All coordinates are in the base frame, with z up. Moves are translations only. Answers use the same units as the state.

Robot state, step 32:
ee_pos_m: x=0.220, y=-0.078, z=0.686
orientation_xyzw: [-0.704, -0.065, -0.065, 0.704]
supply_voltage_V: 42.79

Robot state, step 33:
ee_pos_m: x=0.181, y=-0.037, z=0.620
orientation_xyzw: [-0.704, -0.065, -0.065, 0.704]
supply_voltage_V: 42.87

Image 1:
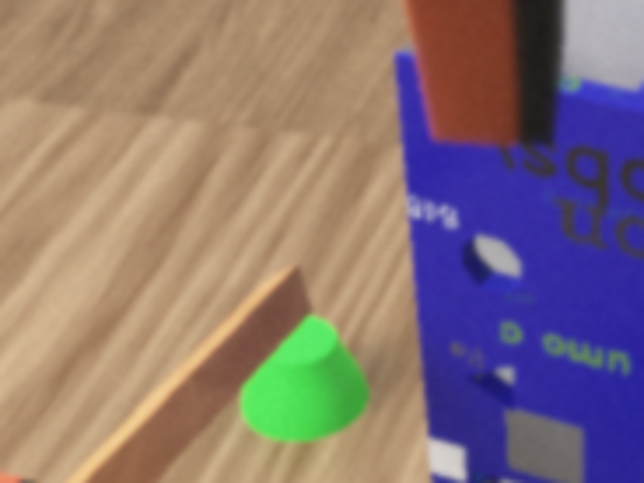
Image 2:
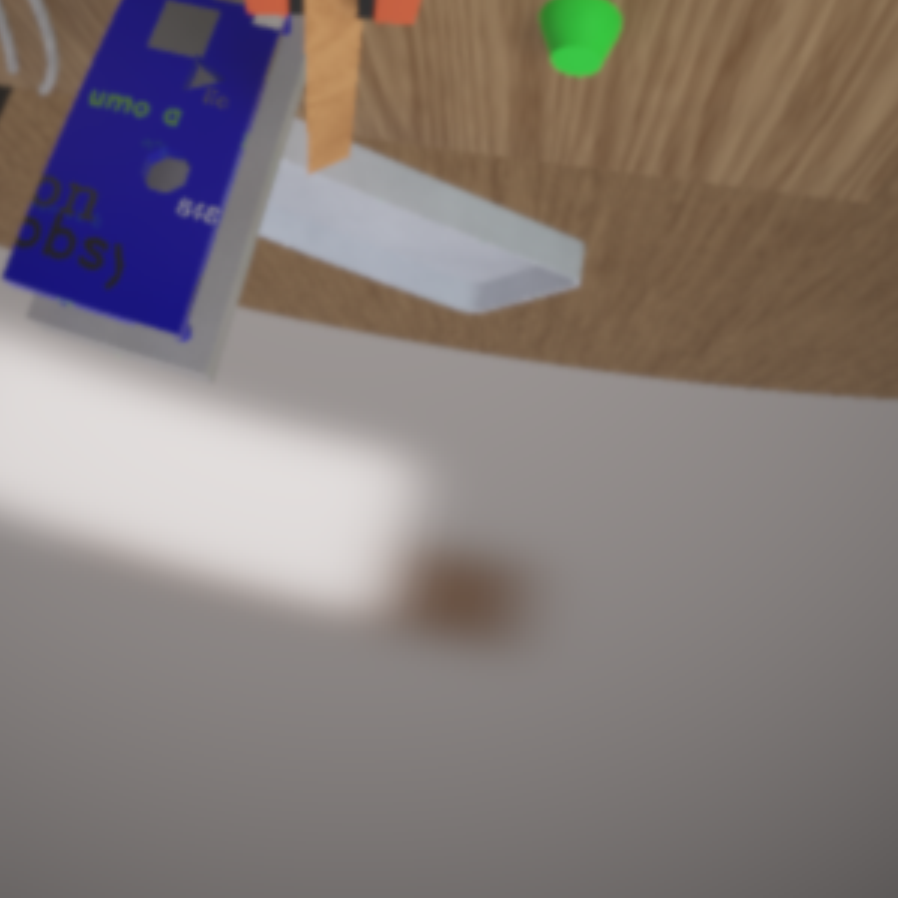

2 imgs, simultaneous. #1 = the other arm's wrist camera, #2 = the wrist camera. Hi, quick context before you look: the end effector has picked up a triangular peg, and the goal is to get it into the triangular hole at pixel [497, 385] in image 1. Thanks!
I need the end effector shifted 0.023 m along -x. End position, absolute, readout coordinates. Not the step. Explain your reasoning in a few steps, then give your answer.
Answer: Now at x=0.181, y=-0.037, z=0.620
Move by x=-0.023, y=0.000, z=0.000
x: 0.181 - 0.023 = 0.158
y: -0.037 + 0.000 = -0.037
z: 0.620 + 0.000 = 0.620
Answer: x=0.158, y=-0.037, z=0.620
